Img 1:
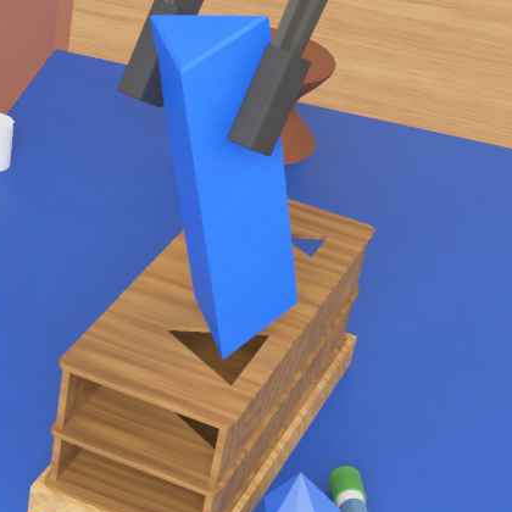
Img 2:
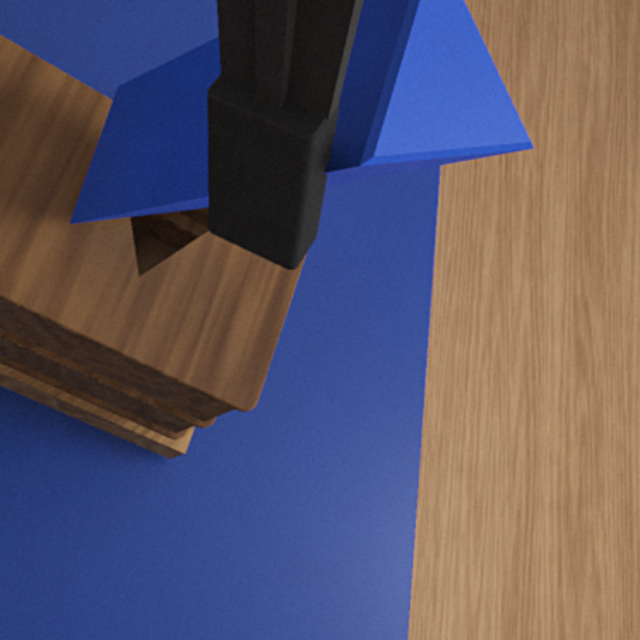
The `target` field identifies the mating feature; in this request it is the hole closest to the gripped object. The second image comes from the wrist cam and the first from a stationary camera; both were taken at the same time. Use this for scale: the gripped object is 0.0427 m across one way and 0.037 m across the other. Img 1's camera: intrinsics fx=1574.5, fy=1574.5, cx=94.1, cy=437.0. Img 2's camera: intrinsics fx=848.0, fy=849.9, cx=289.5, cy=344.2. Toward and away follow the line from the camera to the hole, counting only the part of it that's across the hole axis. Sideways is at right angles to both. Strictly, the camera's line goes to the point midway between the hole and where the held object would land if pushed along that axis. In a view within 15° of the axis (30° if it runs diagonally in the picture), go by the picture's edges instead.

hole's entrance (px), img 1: [222, 347]
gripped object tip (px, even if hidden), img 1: [238, 321]
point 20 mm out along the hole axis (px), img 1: [230, 304]
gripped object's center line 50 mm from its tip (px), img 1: [224, 219]
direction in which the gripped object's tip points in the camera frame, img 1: [0.17, 0.71, 0.68]
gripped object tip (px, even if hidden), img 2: [129, 173]
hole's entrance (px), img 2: [169, 205]
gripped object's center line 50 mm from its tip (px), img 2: [216, 149]
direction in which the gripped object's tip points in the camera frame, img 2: [-0.58, -0.04, 0.82]
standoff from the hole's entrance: 4 mm
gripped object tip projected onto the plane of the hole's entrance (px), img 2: [125, 179]
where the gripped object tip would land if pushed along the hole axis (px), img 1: [236, 330]
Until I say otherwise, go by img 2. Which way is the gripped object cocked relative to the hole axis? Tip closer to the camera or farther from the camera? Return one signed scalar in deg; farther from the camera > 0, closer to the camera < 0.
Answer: 8
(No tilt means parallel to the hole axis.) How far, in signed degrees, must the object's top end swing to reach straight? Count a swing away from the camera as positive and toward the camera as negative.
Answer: +8°
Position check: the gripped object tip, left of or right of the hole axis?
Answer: left
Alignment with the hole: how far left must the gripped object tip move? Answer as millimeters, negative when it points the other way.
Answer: -15
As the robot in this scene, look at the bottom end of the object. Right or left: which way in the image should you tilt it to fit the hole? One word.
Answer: right
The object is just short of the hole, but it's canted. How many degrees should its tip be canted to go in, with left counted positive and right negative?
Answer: -15°
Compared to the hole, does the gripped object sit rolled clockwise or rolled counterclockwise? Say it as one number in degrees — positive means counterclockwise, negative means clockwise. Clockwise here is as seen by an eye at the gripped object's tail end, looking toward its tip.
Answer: -22
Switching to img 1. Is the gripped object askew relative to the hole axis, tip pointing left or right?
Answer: right
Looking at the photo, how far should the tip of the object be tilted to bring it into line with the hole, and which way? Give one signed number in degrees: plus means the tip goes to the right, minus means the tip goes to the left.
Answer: -15°
